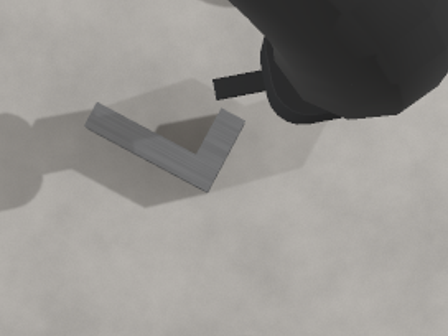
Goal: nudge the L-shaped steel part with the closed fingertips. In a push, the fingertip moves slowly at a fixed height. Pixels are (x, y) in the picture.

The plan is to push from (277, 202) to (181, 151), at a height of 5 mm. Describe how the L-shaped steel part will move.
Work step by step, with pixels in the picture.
In the picture, it goes mostly left.
The center of mass is at (171, 146).
The push's line passes through the center of mass.
Pushing left, through the center of mass, slides it with almost no turn.
Answer: It slides along with almost no turn.
